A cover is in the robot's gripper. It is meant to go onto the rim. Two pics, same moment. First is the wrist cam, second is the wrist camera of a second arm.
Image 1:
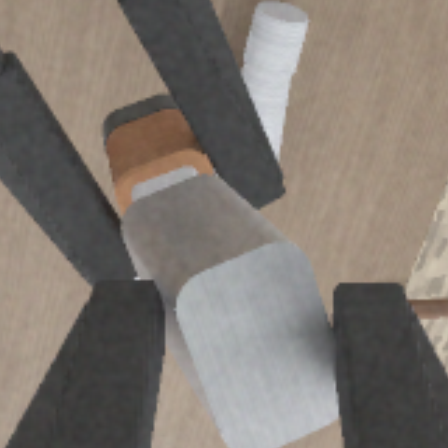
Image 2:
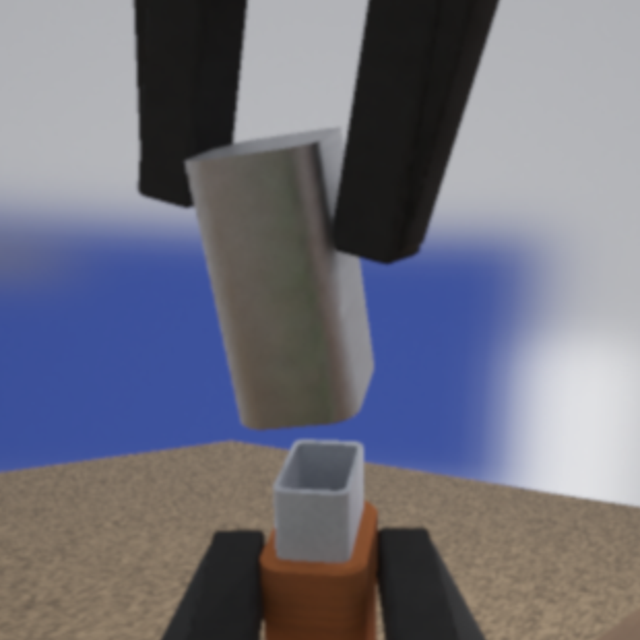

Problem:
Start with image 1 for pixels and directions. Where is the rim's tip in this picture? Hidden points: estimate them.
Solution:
(189, 253)
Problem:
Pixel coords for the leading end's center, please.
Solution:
(195, 263)
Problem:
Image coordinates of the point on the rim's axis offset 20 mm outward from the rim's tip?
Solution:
(210, 317)
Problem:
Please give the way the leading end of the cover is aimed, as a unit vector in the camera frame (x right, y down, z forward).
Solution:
[-0.30, -0.25, 0.92]
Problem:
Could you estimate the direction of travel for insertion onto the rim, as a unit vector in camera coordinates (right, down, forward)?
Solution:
[-0.18, -0.32, 0.93]
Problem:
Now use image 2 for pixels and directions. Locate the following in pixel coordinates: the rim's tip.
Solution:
(320, 465)
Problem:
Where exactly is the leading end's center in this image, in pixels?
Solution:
(311, 394)
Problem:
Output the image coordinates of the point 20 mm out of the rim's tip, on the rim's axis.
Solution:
(316, 311)
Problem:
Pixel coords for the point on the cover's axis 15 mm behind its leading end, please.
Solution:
(289, 269)
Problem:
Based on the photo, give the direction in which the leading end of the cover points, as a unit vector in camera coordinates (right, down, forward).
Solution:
[0.15, 0.89, 0.43]
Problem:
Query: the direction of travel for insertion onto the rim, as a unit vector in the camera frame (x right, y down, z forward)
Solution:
[0.01, 0.90, 0.43]
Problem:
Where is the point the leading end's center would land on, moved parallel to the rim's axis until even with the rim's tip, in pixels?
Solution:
(313, 474)
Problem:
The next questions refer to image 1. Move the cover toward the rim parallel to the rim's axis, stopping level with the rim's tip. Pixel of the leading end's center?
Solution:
(184, 232)
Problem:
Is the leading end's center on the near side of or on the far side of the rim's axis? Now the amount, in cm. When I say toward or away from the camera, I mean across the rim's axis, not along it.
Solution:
0.29 cm to the near side
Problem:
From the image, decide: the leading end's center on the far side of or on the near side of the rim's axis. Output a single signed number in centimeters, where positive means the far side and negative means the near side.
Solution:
-0.29
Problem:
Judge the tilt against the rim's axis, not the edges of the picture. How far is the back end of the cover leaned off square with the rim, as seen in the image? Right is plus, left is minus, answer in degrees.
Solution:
8°
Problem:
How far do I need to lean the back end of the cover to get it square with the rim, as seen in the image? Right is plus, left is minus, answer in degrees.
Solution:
-8°
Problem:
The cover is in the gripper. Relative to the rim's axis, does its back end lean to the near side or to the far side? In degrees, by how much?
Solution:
2° to the near side
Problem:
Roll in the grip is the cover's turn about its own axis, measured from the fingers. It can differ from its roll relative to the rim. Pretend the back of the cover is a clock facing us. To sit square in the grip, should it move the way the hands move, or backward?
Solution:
It should move the way the hands move, 19°.
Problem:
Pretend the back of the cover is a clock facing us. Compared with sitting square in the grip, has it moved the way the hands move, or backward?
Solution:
It has moved backward, 19°.
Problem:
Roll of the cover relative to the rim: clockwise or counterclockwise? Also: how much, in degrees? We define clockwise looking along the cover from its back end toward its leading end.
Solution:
1° clockwise
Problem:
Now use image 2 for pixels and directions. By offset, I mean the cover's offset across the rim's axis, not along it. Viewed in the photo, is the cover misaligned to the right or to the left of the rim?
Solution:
Left
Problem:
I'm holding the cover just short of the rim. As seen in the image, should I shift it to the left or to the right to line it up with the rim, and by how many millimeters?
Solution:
To the right, 0.9 mm
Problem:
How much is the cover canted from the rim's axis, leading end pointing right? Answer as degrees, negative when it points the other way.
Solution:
8
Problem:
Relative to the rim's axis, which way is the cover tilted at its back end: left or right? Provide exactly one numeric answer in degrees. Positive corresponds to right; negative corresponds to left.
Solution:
-8
